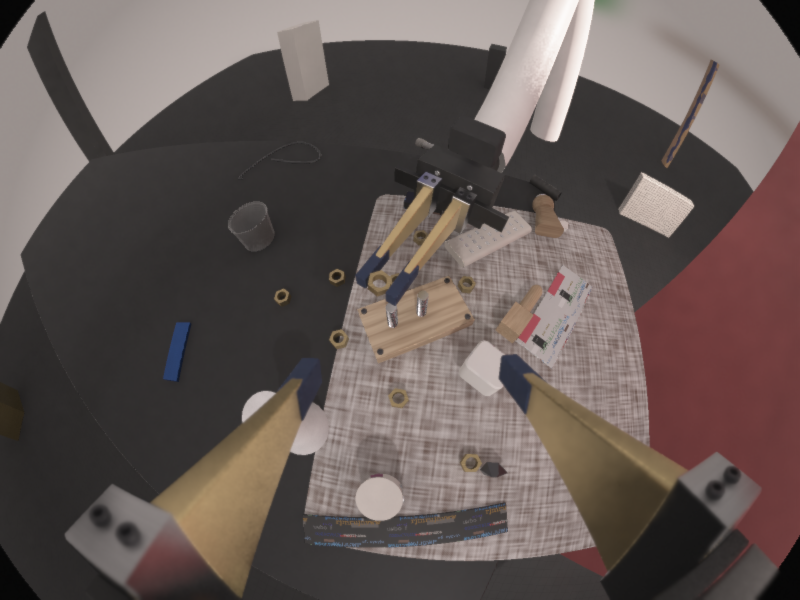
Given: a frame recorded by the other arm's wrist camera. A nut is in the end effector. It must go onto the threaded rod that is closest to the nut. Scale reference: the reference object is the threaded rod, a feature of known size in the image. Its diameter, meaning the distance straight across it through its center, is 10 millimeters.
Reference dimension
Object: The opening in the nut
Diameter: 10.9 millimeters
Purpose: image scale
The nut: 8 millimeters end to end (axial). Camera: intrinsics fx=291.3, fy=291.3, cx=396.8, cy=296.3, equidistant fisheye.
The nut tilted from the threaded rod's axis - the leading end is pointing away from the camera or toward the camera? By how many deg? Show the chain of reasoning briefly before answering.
Leading end at [379, 286]
10 mm back along its center line: [379, 280]
If it were straight, that would be at [377, 278]
The difference has a component of 1.2 px toward the camera
At about 1.14 px/mm, that's 1.2 / 1.14 = 1.1 mm
Its top leans asin(1.1 / 10) = 6° that way, so its leading end points away from the camera
=> Away, 6°
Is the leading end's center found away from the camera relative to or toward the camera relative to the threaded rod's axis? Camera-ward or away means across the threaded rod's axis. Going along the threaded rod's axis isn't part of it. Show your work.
Leading end at [379, 286], threaded rod at [391, 307]
Gap along the axis ≈ 28.4 mm
Pushed straight on, it lands at [381, 303]
Its miss has a component of 4.9 px away from the camera
Scale that way ≈ 1.04 px/mm
Offset = 4.9 / 1.04 = 4.7 mm
=> Away
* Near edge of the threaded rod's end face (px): [392, 312]
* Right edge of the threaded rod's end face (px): [396, 306]
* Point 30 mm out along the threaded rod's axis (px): [389, 288]
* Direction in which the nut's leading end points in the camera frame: [-0.12, 0.41, 0.91]
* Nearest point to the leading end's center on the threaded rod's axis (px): [389, 289]
